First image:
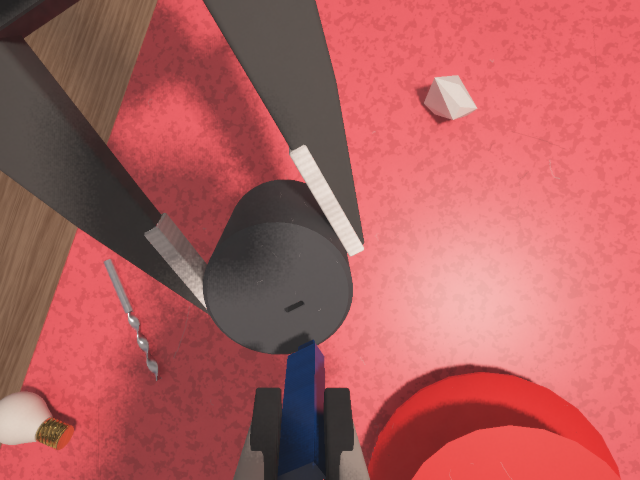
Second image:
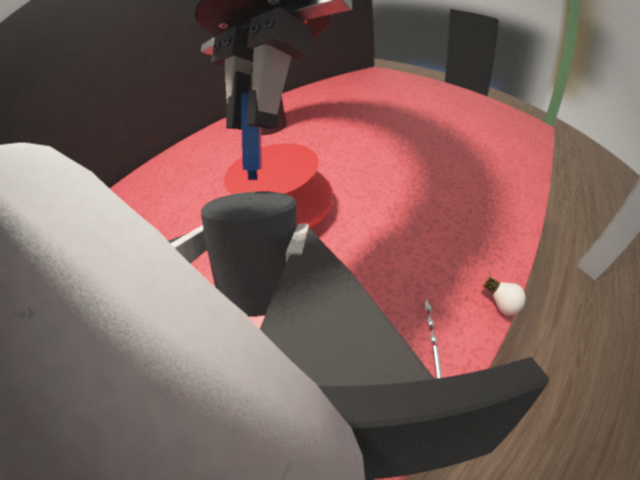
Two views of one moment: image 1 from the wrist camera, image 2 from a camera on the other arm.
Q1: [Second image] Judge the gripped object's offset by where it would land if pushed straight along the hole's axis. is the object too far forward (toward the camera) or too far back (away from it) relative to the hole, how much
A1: too far back, 8.1 mm

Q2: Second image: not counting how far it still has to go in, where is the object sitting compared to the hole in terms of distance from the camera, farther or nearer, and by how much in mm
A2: farther, 8.1 mm

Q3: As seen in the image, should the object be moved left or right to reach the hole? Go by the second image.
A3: Left

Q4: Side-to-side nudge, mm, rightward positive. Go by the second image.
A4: -3.3 mm

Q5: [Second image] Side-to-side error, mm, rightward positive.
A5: 3.3 mm
